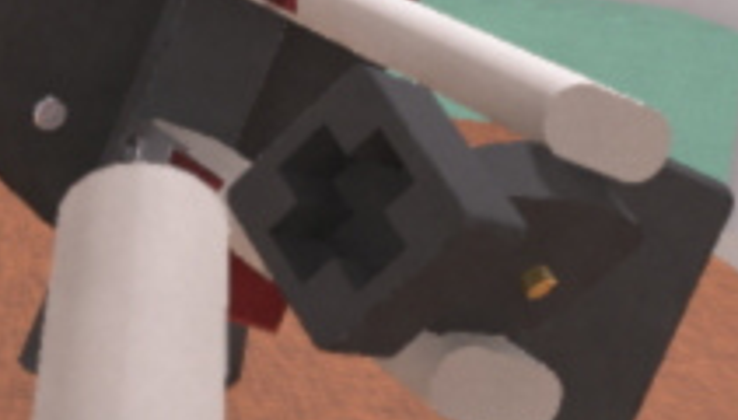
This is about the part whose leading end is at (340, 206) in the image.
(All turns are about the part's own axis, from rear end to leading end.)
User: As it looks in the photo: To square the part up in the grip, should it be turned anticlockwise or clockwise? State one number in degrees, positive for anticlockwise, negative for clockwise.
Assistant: 27

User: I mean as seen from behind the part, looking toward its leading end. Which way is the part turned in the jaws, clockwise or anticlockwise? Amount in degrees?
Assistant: anticlockwise, 27°

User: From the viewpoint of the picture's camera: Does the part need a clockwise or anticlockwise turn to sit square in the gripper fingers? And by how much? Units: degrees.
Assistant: anticlockwise, 27°
